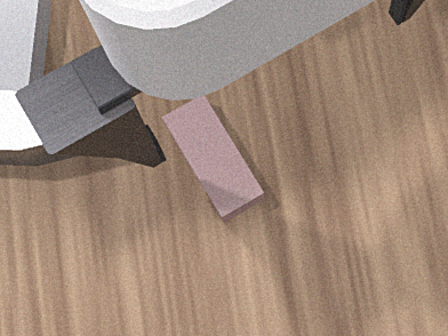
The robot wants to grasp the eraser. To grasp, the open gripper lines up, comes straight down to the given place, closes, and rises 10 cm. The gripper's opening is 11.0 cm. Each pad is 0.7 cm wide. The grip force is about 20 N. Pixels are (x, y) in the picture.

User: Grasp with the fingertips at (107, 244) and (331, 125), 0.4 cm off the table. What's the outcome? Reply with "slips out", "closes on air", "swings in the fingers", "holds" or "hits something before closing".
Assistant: holds
